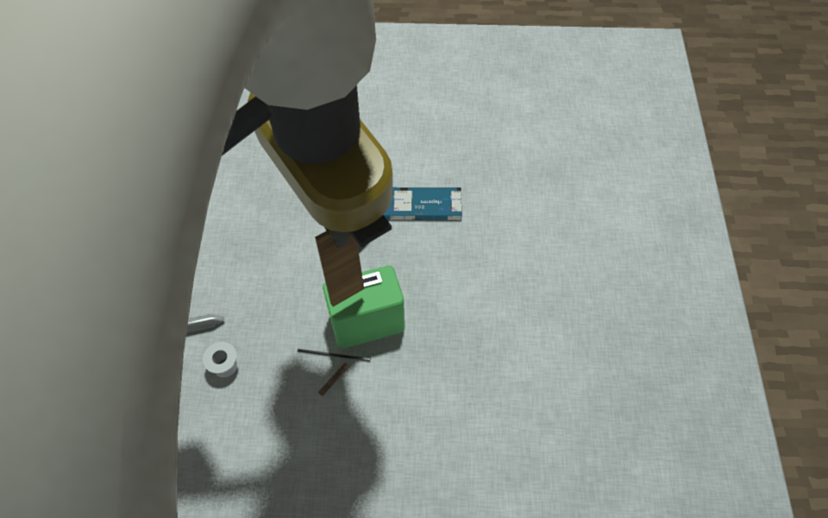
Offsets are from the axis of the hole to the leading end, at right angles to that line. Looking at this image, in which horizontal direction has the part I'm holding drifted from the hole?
To the left.
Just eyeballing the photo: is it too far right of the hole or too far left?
It's too far left.
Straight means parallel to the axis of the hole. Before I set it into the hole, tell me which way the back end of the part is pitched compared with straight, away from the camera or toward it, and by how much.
Away from the camera by 6°
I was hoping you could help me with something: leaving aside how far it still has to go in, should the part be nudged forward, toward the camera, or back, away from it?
back
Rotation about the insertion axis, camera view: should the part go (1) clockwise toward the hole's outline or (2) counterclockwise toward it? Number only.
1
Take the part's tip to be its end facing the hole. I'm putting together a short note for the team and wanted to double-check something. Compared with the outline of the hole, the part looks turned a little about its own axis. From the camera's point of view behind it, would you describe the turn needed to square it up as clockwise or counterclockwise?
Clockwise
